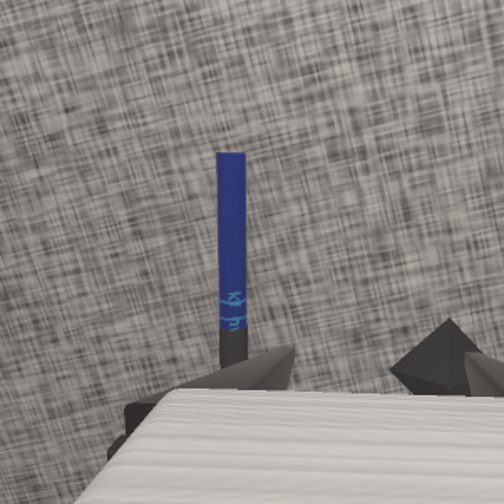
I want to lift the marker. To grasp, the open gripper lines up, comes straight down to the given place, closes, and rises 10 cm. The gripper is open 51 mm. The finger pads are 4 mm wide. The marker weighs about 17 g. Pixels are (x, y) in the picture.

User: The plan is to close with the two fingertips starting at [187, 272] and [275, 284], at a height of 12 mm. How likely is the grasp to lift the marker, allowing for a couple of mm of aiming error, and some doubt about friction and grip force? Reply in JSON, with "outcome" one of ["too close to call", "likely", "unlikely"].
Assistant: {"outcome": "too close to call"}
